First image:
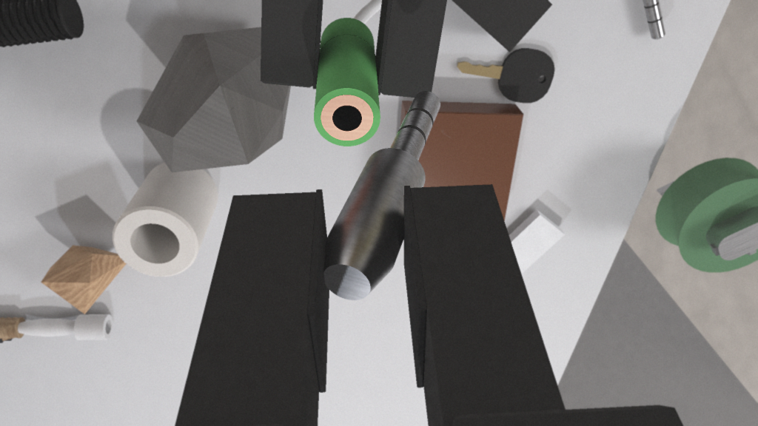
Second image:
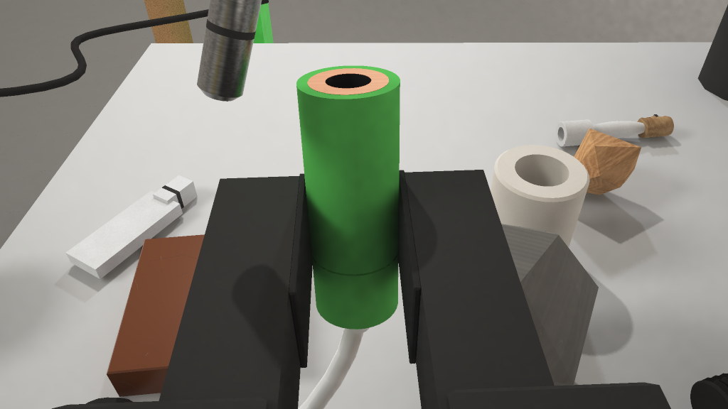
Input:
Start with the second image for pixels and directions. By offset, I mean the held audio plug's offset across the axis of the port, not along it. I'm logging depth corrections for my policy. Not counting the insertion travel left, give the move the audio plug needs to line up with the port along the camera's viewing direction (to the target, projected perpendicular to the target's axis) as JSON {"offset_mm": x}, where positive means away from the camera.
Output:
{"offset_mm": 5}
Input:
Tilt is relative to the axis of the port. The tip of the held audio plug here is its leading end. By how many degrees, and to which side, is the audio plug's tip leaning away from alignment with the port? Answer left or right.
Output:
18 degrees, left
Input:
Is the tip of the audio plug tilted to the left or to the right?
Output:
The tip is tilted to the left.
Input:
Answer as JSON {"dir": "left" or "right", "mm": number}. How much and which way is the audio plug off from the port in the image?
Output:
{"dir": "left", "mm": 19}
